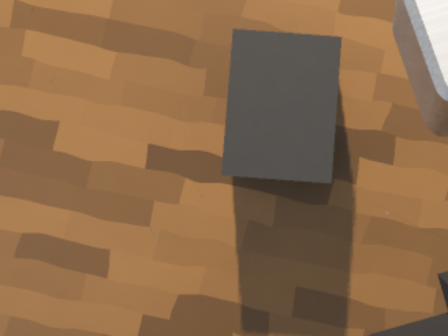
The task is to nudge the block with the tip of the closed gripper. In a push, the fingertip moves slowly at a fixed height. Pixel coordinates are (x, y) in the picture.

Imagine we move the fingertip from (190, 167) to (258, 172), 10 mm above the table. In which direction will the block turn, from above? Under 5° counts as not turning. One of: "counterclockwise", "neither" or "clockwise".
counterclockwise

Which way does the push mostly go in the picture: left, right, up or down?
right
